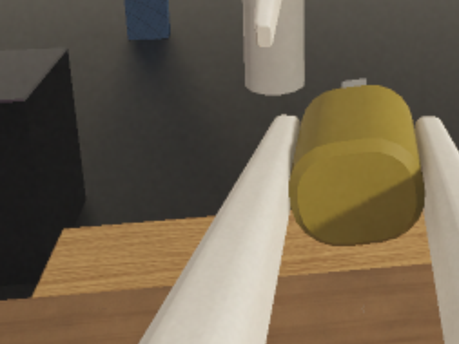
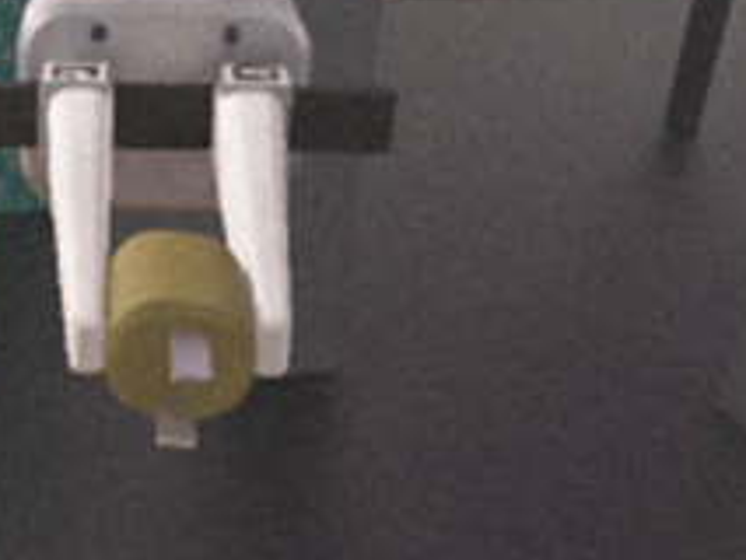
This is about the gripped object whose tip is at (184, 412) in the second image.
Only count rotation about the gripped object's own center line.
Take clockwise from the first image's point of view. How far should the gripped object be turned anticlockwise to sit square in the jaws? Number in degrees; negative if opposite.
-8.6
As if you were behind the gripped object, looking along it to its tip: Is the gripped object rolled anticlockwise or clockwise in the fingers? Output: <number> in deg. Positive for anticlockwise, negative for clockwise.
8.6
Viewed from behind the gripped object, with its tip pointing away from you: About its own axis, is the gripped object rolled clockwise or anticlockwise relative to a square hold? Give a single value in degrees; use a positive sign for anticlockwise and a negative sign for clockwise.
8.6
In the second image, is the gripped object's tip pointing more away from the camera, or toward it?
Toward
